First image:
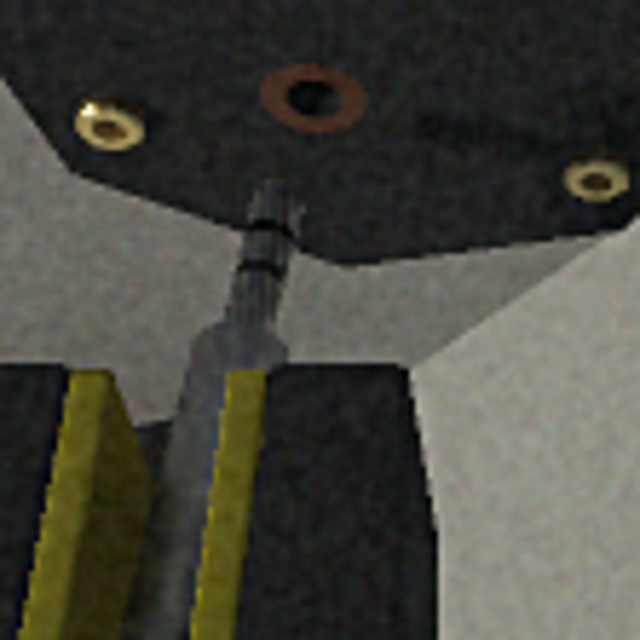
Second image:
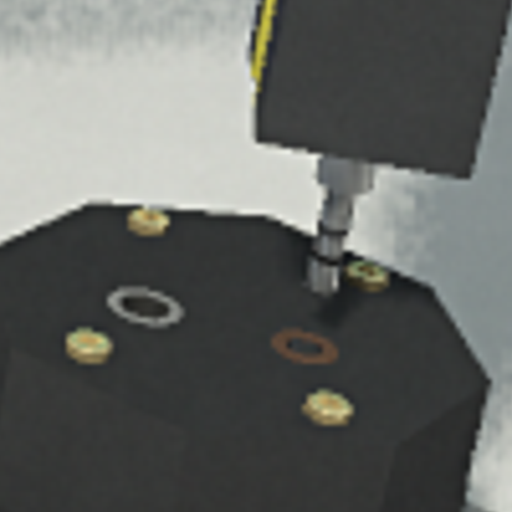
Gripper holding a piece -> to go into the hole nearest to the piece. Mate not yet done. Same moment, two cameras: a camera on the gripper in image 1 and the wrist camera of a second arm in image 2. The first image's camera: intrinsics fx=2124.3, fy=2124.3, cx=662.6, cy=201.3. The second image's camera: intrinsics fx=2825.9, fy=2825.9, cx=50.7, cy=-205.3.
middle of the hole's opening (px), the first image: x=313, y=98
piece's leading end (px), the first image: x=281, y=186
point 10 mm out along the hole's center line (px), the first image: x=299, y=206
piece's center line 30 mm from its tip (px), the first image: x=191, y=561
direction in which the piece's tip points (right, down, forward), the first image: [0.08, -0.79, 0.60]
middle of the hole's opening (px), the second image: x=305, y=347
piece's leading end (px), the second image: x=319, y=289
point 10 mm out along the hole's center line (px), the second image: x=321, y=268
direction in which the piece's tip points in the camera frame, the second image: [-0.16, 0.92, 0.35]
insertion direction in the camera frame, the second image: [-0.17, 0.95, 0.27]
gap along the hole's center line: 8.1 mm
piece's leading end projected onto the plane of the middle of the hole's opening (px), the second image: x=306, y=353
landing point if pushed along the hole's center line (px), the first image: x=293, y=99
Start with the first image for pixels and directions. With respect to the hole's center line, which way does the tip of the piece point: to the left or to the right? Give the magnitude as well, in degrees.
right, 5°
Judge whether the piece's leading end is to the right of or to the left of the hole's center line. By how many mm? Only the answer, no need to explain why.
left, 1.4 mm
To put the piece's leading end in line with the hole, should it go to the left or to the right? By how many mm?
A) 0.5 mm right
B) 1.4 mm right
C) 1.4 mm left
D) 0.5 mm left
B
